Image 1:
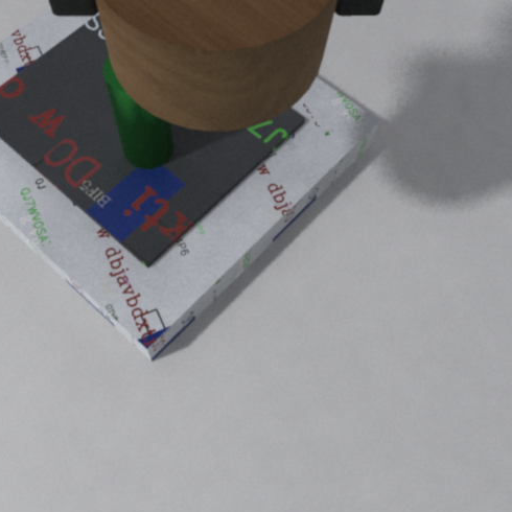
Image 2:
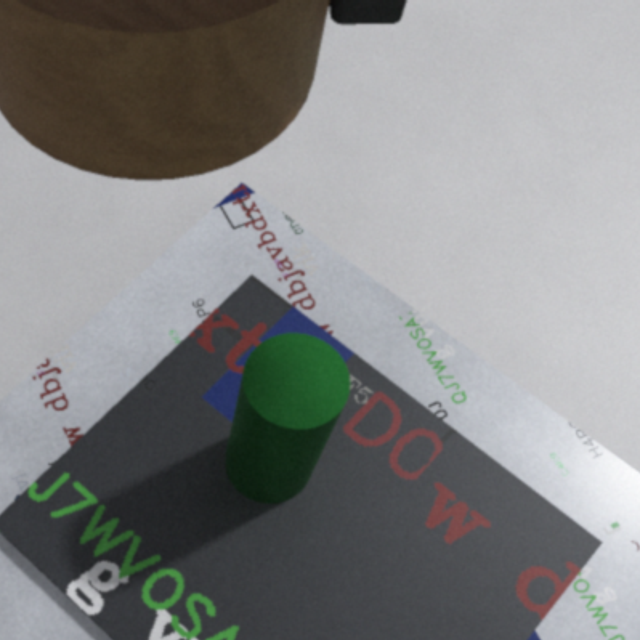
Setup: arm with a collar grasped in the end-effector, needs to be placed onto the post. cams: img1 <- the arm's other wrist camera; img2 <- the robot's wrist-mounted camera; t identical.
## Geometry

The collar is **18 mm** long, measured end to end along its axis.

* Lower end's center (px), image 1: x=216, y=40
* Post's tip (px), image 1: x=133, y=68
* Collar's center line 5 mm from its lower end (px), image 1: x=216, y=18
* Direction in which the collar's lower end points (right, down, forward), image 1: [-0.01, 0.31, 0.95]
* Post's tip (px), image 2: x=296, y=379
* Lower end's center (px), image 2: x=150, y=55
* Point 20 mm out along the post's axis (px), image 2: x=322, y=303
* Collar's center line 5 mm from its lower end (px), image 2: x=150, y=17
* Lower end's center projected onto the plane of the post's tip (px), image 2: x=150, y=230
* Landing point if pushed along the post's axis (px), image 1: x=216, y=153
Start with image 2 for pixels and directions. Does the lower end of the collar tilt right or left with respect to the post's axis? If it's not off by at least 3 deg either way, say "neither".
neither
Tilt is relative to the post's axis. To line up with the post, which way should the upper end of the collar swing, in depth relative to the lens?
Toward the lens
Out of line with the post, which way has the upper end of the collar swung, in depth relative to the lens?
Away from the lens
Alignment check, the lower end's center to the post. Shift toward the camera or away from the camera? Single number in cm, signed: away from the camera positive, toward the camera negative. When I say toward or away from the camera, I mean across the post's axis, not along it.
-2.2
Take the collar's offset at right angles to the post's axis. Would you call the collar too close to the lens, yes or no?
No
